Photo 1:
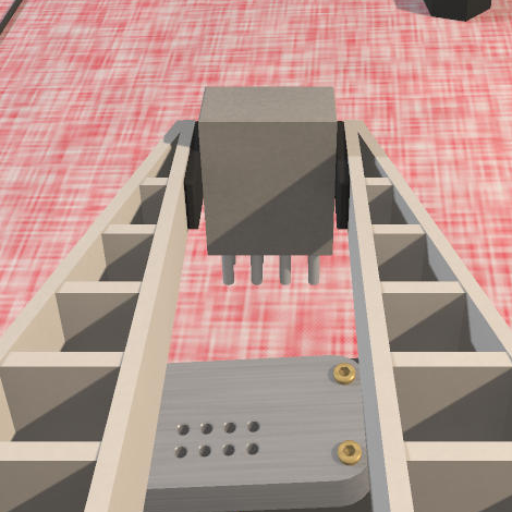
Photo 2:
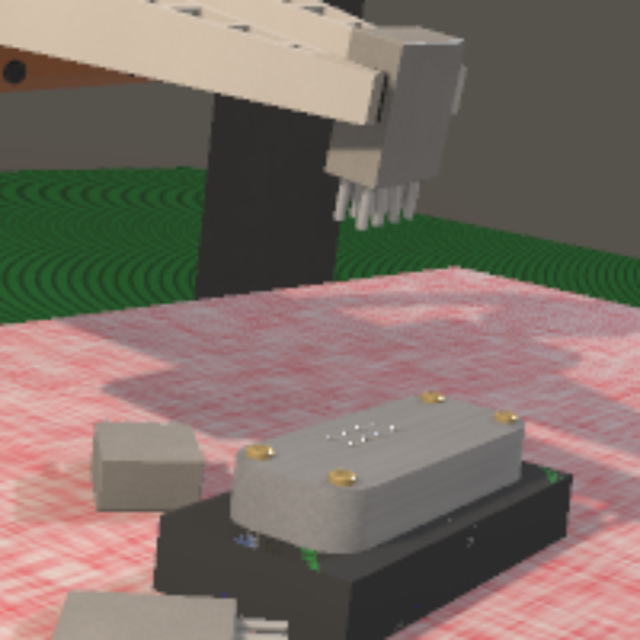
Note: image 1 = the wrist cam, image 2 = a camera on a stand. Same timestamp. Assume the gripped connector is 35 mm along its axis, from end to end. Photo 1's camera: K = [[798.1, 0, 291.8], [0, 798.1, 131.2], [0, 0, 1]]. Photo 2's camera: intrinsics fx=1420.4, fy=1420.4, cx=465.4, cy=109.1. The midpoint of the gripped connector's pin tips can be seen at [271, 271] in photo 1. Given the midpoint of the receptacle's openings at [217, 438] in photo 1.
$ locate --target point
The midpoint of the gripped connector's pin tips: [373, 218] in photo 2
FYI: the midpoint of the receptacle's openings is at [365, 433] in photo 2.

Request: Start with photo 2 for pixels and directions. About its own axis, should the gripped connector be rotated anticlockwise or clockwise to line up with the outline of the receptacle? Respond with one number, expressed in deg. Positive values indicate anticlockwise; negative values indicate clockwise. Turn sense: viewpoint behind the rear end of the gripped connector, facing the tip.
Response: 0
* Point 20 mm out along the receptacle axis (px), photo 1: [203, 386]
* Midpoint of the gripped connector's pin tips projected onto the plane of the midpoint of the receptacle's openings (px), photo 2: [347, 457]
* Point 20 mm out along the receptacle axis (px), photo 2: [376, 335]
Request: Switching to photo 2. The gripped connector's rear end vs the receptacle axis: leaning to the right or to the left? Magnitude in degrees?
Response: 5° right
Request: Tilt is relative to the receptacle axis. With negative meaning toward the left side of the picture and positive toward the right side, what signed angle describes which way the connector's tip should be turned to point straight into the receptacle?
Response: +5°
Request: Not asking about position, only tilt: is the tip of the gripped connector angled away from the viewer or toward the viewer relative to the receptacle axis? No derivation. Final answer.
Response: Away
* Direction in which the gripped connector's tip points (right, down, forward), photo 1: [0.00, 0.85, 0.52]
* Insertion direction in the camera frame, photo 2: [-0.11, 0.99, 0.05]
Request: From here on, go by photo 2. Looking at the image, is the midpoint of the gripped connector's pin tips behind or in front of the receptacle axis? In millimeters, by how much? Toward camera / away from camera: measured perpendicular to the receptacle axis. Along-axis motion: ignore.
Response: 16.8 mm in front
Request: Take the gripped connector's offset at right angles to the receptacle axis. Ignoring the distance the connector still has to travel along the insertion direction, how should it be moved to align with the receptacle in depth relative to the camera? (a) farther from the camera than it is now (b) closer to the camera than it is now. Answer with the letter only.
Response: a
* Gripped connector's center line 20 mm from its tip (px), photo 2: [394, 115]
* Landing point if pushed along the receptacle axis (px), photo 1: [291, 407]
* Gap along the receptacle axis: 45.7 mm
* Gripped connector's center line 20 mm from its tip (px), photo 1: [269, 181]
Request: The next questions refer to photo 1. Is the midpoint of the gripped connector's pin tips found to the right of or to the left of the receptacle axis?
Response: Right
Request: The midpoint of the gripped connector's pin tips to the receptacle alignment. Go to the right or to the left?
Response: Left
